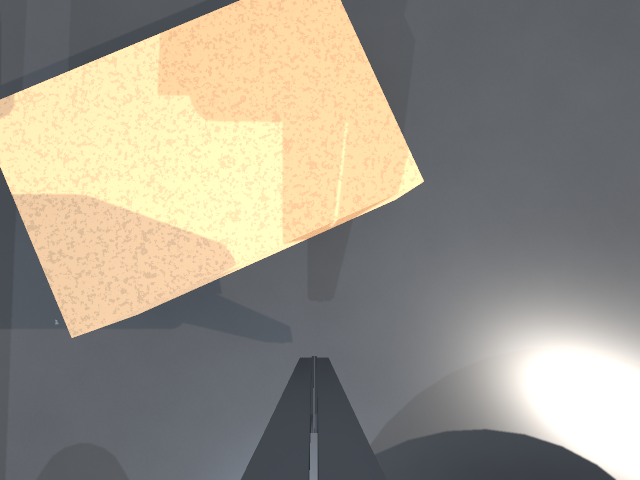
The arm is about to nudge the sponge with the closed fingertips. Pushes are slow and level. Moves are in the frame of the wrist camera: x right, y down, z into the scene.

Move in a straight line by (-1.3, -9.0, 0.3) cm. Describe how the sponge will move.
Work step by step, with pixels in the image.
The push goes from (314, 363) to (276, 106).
In the image, it goes mostly up.
The center of mass is at (219, 161). Projected to the push's height, it's at (222, 164).
The push's line passes right of the center of mass.
Pushing up, right of the center of mass, turns it counterclockwise.
Answer: It slides, and turns counterclockwise by about 35° (seen from above).
